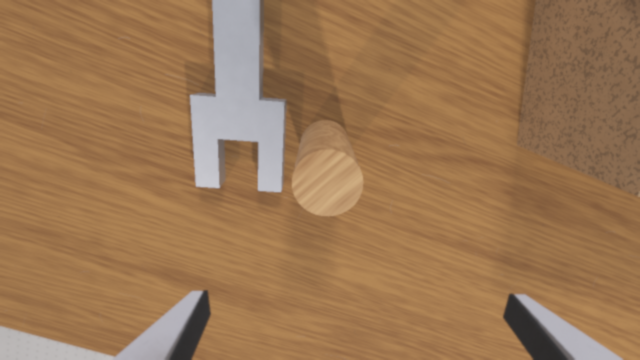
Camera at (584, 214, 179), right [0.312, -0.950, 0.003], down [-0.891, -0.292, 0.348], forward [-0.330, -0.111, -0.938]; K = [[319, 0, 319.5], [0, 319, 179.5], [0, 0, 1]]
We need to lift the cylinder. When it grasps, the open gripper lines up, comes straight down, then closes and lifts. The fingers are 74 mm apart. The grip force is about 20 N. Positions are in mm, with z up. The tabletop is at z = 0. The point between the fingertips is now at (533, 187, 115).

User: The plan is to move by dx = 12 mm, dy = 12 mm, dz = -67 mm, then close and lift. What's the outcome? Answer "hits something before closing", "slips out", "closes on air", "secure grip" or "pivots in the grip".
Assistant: secure grip

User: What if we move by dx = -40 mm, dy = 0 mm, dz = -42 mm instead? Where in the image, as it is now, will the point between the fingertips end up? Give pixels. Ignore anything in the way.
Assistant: (312, 304)

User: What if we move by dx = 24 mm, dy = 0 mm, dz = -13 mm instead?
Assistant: (384, 197)
